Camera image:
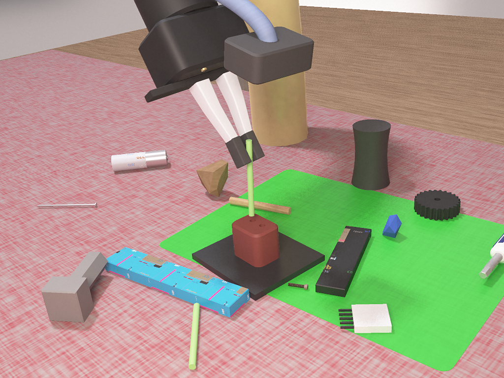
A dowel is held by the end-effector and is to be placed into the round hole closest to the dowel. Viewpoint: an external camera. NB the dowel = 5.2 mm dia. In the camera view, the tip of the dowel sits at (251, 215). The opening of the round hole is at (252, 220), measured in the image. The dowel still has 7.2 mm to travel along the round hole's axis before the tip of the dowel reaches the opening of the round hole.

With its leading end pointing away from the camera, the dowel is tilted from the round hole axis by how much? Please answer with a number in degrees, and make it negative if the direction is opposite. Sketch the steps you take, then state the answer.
Leading end at (251, 215)
50 mm back along its center line: (249, 162)
If it were straight, that would be at (247, 163)
The difference has a component of 0.9 px away from the camera
At about 0.46 px/mm, that's 0.9 / 0.46 = 2.0 mm
Its top leans asin(2.0 / 50) = 2° that way, so its leading end points toward the camera
Final answer: -2
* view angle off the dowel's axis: 64 degrees
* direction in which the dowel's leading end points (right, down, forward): [0.03, 0.92, 0.40]
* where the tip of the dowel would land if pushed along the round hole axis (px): (252, 222)
